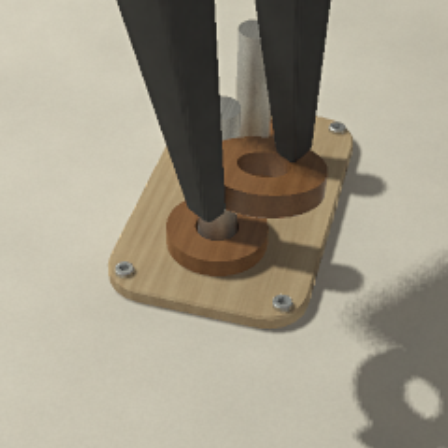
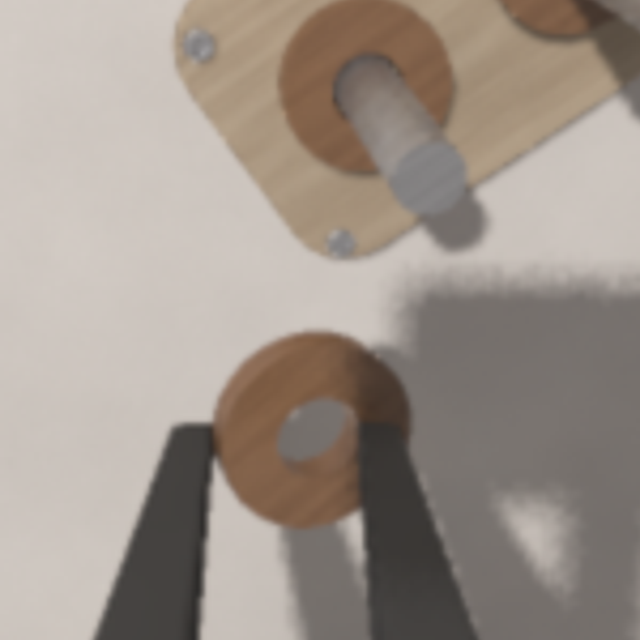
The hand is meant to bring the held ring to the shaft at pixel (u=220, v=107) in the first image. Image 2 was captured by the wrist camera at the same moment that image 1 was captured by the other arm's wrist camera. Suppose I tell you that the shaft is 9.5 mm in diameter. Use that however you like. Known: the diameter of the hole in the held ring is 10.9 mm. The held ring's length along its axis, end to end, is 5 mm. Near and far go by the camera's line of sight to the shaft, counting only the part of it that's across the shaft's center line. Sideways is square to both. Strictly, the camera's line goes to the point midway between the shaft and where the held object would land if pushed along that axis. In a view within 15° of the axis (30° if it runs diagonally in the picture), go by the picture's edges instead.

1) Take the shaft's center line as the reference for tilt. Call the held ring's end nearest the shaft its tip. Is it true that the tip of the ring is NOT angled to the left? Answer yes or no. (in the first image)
no
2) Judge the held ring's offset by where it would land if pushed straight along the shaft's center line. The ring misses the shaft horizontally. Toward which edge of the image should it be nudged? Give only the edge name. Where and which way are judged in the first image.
left
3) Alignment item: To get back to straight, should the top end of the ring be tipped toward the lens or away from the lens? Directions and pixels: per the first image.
The top end should be tipped 11° toward the lens.
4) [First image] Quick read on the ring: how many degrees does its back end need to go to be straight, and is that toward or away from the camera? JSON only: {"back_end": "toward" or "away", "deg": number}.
{"back_end": "toward", "deg": 11}
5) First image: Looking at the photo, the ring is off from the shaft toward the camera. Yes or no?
Yes
